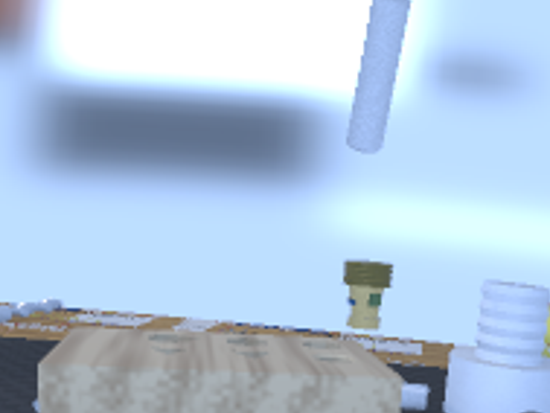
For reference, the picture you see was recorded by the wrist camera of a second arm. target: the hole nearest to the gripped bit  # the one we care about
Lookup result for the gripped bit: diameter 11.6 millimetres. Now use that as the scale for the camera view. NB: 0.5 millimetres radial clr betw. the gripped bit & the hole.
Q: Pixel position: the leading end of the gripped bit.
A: [363, 147]
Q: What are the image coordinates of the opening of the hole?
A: [334, 357]
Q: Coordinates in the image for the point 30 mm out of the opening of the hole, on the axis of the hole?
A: [342, 266]
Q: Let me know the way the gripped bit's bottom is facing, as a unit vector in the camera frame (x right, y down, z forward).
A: [-0.14, 0.77, 0.62]
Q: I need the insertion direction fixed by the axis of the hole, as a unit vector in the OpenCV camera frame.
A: [-0.08, 0.97, 0.22]
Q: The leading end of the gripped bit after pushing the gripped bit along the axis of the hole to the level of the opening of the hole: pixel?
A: [345, 358]
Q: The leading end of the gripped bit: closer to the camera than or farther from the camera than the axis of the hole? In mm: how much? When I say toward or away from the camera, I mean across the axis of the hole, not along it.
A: Hard to tell from this view: probably between 7.0 mm closer and 14.0 mm farther. I'd look again from closer, or from another side.
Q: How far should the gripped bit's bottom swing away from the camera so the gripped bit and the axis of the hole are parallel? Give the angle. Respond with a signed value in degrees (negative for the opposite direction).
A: -25.5
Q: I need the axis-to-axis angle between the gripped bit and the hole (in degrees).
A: 26.1
